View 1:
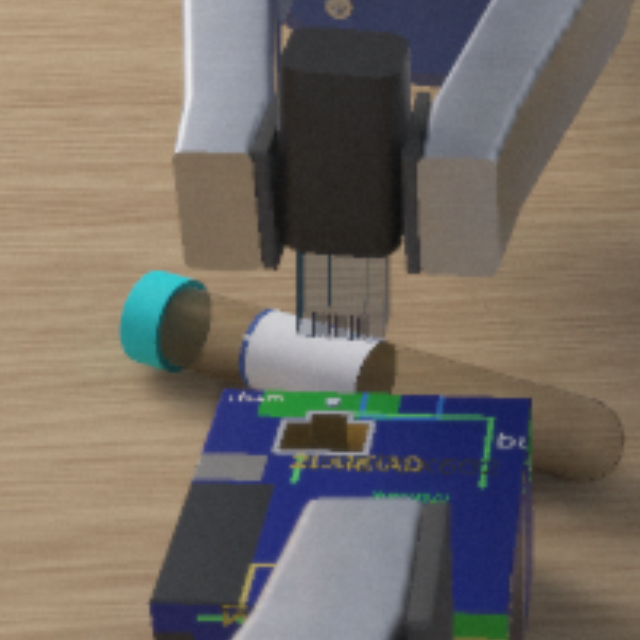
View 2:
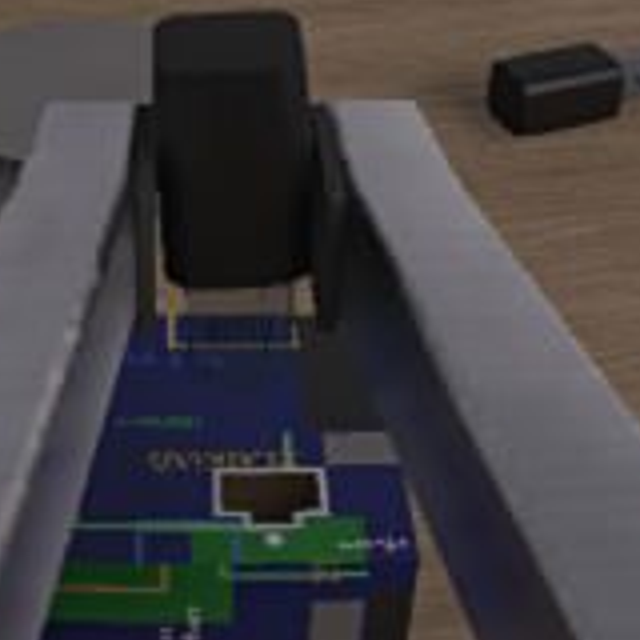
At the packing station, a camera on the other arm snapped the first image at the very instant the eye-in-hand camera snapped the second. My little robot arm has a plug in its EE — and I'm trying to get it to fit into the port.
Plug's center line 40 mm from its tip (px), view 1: [345, 54]
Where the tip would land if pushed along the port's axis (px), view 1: [351, 442]
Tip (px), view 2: [241, 362]
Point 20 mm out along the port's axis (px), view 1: [315, 316]
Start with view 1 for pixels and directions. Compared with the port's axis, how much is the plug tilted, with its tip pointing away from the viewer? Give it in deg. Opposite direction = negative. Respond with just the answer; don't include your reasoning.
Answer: 0.6
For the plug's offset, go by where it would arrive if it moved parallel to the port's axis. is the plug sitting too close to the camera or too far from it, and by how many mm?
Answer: too close to the camera, 1.9 mm
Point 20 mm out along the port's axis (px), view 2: [277, 362]
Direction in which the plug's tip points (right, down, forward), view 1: [-0.07, 0.83, 0.55]
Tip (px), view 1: [343, 327]
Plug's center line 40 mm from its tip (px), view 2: [227, 44]
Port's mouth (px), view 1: [324, 437]
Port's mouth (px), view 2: [270, 492]
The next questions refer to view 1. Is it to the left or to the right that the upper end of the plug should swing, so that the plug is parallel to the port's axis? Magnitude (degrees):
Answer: Left, 3.6°
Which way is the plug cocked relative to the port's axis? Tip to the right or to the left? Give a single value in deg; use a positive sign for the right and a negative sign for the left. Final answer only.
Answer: -3.6
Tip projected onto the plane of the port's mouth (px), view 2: [236, 485]
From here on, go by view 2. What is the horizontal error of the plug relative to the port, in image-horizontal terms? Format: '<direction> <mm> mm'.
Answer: left 4.0 mm
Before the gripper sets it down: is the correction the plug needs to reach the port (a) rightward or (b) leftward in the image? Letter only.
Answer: a
